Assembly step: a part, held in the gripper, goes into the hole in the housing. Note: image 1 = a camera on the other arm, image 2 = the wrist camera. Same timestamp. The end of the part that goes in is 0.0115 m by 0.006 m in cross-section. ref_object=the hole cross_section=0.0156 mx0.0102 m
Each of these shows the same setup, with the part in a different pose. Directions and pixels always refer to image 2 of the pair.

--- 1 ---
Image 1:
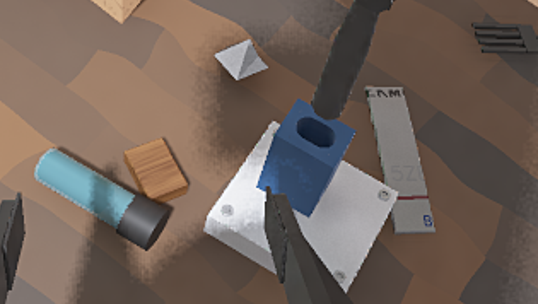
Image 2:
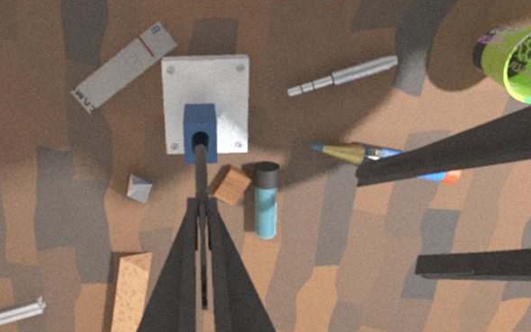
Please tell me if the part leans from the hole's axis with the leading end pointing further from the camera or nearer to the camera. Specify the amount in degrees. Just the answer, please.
0 degrees
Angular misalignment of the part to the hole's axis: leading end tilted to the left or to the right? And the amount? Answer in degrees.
0 degrees
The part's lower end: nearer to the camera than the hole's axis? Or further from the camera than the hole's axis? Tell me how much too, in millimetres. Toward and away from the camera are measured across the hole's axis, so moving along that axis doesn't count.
0.0 mm
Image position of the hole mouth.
[200, 143]
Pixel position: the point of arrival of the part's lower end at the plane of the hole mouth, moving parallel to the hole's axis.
[200, 143]
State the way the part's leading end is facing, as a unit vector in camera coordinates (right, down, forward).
[0.01, -0.41, 0.91]

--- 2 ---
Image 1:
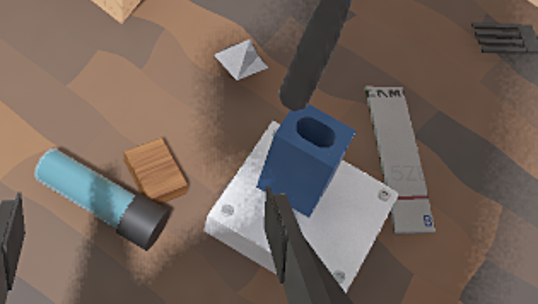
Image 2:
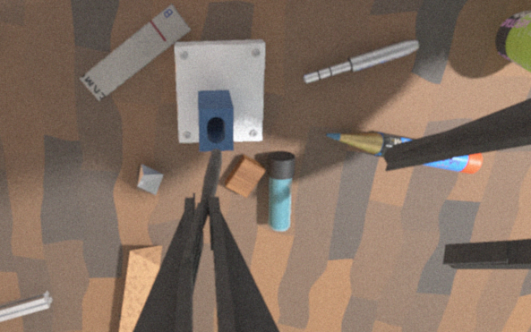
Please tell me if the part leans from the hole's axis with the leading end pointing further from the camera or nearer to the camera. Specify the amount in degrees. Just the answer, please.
further, 3 degrees
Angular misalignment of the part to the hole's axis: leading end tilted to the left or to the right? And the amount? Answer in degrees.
right, 7 degrees
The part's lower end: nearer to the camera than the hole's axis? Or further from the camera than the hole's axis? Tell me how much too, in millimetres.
further, 12.4 mm
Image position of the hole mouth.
[216, 130]
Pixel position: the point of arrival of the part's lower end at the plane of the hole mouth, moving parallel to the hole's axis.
[216, 151]
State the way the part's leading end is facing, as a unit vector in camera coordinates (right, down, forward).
[0.14, -0.38, 0.92]
